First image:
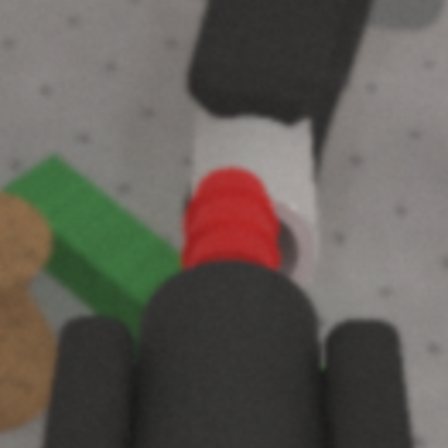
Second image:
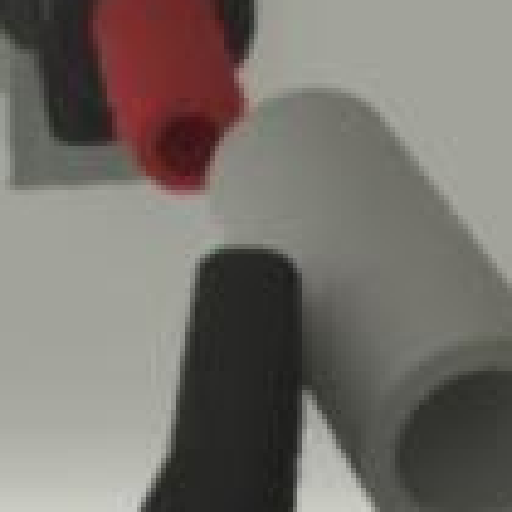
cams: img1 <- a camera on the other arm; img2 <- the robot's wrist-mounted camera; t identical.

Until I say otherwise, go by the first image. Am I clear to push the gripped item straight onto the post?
No. Tilt the gripped item's tail end 7° toward the camera, pivoting on its leading end. Move the gripped item 2.1 mm left and 7.5 mm toward the camera. Then push it straight on.
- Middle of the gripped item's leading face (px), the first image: (251, 253)
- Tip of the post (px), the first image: (230, 198)
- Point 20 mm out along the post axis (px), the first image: (232, 101)
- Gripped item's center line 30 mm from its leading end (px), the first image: (253, 139)
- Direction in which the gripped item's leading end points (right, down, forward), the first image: [-0.04, 0.51, -0.86]
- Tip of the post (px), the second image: (189, 145)
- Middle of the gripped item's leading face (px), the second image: (302, 178)
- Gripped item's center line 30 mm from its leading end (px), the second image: (452, 406)
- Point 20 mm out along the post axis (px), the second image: (230, 285)
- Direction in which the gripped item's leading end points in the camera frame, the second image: [-0.28, -0.50, 0.82]
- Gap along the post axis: 1.4 mm
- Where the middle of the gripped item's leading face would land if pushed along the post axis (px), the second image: (299, 169)
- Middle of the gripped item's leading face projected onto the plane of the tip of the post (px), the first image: (251, 261)
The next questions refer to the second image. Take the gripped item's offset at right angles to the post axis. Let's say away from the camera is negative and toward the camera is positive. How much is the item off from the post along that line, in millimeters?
-4.4 mm
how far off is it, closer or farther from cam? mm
farther, 4.4 mm
